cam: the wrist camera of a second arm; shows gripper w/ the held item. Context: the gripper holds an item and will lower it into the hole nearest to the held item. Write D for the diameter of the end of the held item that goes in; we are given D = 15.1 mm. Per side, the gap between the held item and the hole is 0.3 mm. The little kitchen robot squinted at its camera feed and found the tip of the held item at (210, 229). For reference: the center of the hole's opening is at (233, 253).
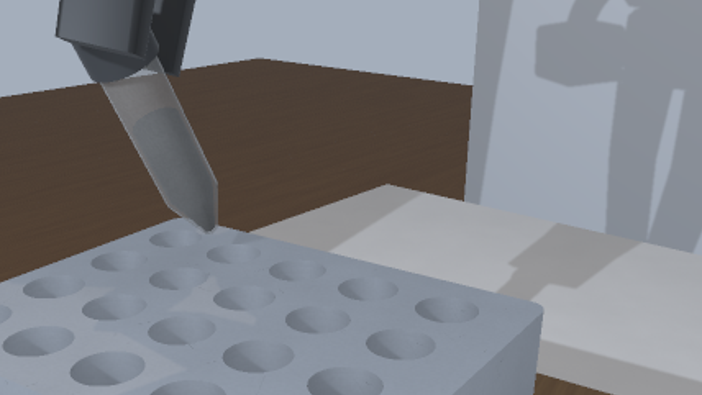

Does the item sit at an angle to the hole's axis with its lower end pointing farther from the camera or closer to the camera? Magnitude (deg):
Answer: Farther, 18°

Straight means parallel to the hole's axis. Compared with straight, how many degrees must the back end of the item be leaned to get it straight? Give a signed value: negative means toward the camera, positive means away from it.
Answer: +18°

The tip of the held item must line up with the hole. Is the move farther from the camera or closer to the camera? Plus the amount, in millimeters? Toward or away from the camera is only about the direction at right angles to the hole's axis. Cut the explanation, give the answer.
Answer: Closer, 1.1 mm

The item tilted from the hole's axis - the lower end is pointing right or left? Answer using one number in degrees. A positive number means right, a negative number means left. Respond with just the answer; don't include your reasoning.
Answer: 19

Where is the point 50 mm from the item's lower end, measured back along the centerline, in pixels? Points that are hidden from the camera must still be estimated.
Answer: (132, 77)

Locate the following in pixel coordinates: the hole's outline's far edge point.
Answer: (232, 244)

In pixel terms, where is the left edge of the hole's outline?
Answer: (206, 254)

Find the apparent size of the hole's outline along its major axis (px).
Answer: 55 px

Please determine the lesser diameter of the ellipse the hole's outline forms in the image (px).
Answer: 19 px

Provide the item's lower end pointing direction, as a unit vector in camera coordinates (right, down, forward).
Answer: [0.29, 0.67, 0.68]

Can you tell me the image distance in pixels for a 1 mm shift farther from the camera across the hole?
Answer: 1.2

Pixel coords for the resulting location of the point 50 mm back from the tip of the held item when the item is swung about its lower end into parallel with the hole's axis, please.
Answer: (199, 46)

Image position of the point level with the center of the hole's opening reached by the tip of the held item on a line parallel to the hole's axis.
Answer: (212, 253)

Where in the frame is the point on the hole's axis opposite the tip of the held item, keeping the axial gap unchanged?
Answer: (232, 230)
